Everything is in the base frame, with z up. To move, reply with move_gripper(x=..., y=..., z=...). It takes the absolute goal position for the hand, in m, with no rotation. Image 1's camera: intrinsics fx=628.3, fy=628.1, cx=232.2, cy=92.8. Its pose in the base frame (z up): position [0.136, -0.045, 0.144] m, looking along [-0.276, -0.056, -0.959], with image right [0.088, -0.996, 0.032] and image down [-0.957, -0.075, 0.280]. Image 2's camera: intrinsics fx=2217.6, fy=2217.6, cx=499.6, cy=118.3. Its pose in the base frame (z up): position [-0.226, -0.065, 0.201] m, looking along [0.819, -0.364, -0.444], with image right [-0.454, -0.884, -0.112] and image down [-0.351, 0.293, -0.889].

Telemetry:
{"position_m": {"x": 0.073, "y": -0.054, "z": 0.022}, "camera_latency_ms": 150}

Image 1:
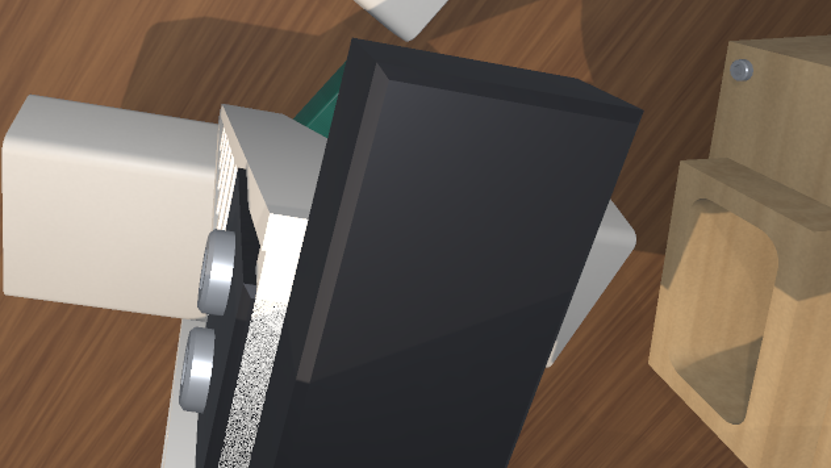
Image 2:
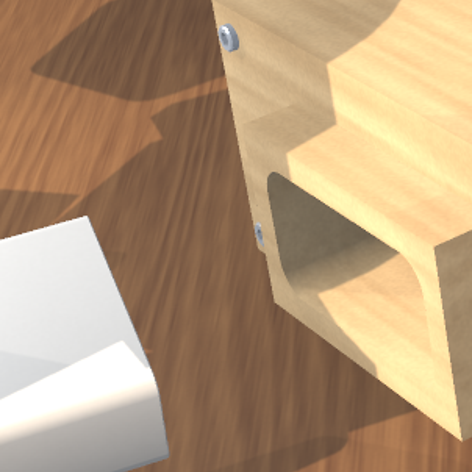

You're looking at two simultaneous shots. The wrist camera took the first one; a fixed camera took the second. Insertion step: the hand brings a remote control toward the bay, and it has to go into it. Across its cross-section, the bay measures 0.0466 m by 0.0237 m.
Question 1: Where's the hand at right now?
{"x": 0.073, "y": -0.054, "z": 0.022}
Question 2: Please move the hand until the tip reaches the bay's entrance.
move_gripper(x=0.067, y=-0.089, z=0.022)
